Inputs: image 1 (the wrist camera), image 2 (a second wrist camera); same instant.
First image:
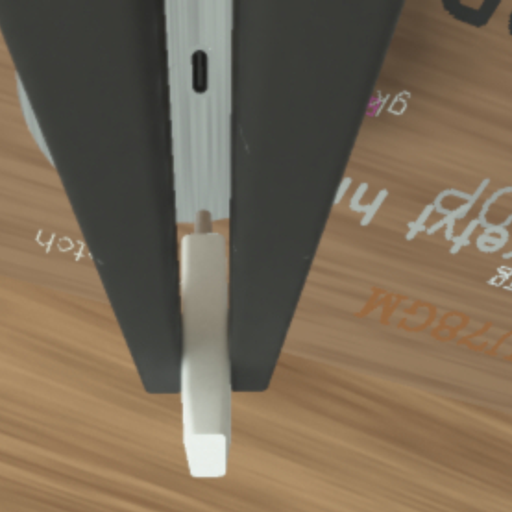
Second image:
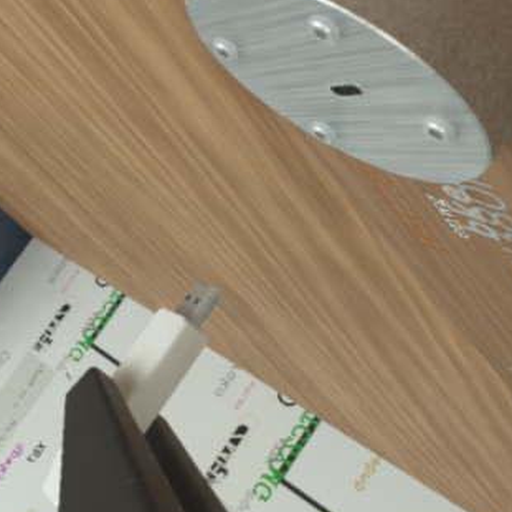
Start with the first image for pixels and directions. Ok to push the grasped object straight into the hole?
Yes. It's lined up and straight, so slide it straight in.
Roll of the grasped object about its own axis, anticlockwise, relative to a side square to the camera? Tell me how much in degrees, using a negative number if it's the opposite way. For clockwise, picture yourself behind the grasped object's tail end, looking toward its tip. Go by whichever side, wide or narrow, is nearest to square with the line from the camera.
0
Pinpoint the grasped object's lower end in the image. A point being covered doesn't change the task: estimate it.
[203, 230]
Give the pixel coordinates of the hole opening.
[199, 72]
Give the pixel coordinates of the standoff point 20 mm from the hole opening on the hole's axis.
[201, 142]
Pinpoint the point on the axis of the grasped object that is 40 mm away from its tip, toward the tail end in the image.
[207, 437]
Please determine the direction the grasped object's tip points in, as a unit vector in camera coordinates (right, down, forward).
[0.00, -0.77, 0.64]
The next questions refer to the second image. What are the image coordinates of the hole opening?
[346, 90]
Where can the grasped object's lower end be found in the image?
[209, 287]
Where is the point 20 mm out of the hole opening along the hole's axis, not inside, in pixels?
[281, 182]
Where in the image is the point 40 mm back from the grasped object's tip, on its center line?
[68, 488]
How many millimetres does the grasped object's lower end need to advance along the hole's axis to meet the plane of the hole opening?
42 mm
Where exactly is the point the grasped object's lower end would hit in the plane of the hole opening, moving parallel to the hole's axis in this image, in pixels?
[346, 90]
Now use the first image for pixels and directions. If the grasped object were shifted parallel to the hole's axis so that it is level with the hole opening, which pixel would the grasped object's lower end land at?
[200, 71]
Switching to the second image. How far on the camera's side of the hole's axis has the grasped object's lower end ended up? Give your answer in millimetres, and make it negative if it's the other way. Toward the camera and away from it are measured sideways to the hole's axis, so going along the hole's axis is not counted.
0
